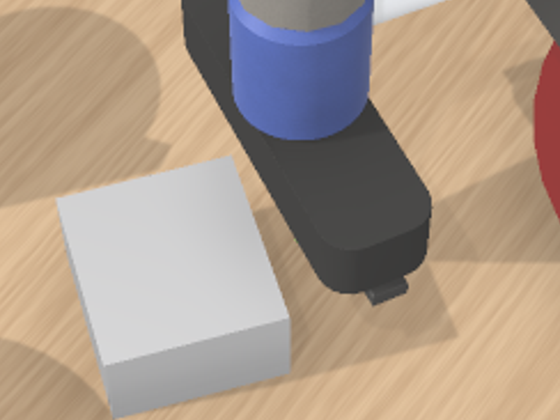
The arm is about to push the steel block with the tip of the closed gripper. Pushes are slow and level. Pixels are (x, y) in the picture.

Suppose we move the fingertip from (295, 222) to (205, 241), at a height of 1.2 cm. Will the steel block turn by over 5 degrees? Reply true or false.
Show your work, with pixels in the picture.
In the picture, it goes mostly left.
The center of mass is at (173, 286). Projected to the push's height, it's at (174, 296).
The push's line passes above the center of mass.
Pushing left, above the center of mass, turns it counterclockwise.
Answer: true
